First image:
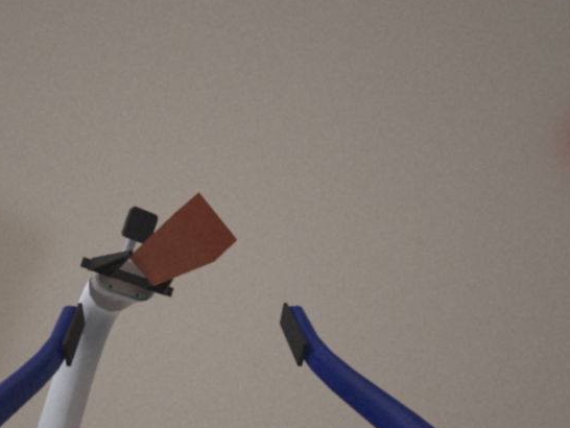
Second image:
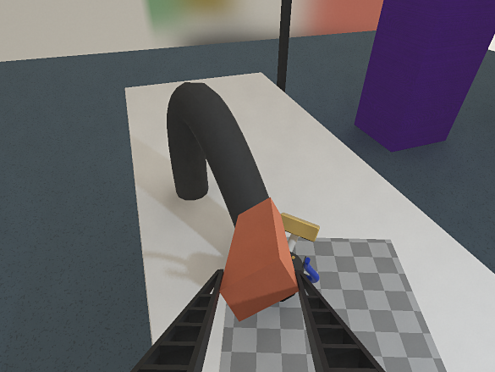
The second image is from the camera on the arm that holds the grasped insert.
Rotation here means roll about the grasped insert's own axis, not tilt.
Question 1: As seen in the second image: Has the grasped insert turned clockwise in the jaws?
No
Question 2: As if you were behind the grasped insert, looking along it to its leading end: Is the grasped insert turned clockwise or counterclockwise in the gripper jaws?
Counterclockwise
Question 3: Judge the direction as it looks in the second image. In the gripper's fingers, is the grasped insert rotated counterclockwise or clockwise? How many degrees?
Counterclockwise, 30.5°
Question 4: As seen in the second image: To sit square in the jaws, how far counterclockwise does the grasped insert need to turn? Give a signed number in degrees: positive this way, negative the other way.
-30.5
